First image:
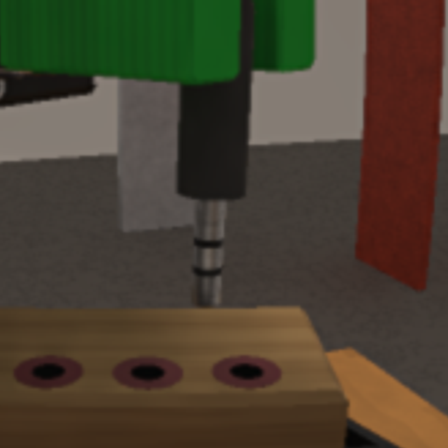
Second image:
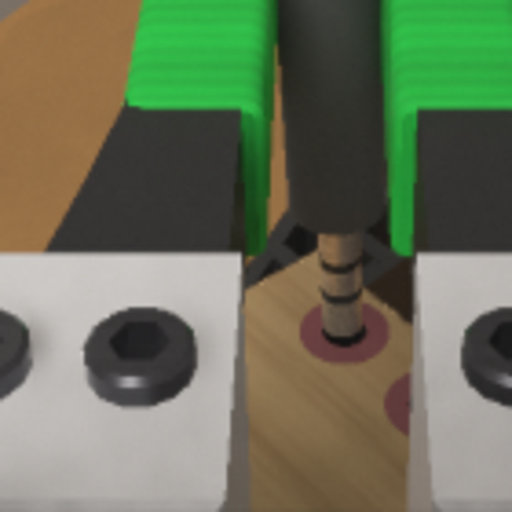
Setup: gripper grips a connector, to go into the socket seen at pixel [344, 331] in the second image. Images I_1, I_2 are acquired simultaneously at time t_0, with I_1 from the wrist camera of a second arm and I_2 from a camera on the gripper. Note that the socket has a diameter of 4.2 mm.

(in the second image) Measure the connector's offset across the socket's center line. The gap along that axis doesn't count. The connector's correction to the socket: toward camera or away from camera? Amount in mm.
Away from camera, 6.6 mm.
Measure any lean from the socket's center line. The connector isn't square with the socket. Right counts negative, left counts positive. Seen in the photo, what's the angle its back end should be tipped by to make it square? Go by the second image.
-2.2°
